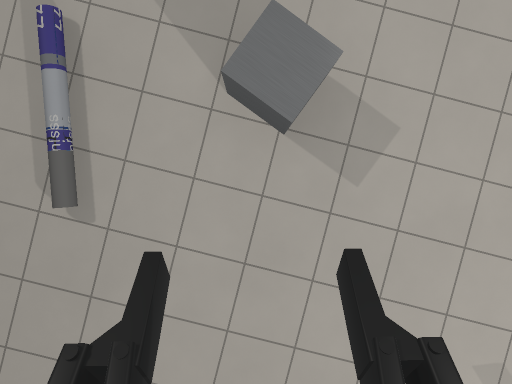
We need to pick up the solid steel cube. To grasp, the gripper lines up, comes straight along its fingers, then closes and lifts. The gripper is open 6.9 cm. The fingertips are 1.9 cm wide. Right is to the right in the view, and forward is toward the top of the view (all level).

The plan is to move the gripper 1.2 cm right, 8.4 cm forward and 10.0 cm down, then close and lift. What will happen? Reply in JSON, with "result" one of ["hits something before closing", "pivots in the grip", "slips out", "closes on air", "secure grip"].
{"result": "slips out"}

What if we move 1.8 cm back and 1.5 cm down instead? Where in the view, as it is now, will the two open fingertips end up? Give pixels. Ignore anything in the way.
(174, 297) and (331, 294)

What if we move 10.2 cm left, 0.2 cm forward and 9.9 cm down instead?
(50, 229) and (153, 227)

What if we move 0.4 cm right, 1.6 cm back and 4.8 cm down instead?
(196, 274) and (325, 272)

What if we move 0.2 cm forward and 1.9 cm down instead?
(176, 251) and (329, 248)
